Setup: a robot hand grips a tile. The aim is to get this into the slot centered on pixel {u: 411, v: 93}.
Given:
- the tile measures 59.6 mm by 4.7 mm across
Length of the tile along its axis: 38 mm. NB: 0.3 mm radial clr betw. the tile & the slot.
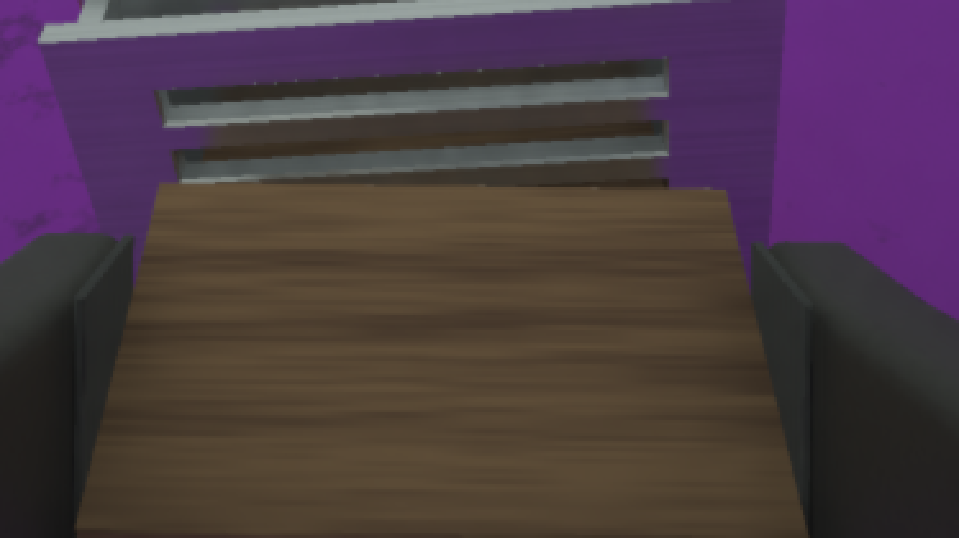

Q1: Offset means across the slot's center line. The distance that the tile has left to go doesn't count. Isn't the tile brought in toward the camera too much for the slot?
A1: Yes
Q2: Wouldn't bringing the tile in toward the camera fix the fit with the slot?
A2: No
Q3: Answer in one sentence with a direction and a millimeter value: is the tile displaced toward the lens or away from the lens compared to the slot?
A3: It is displaced 1.7 mm toward the lens.
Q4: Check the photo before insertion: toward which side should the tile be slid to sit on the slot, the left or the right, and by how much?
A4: The left, 3.7 mm
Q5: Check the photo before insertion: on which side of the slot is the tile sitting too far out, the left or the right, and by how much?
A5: The right, 3.7 mm
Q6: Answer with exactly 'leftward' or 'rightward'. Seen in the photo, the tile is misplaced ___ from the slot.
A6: rightward
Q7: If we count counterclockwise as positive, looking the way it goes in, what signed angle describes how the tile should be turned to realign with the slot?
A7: 6°
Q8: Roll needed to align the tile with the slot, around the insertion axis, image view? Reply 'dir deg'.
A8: ccw 6
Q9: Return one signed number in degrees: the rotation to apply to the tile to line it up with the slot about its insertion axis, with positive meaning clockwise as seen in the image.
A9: -6
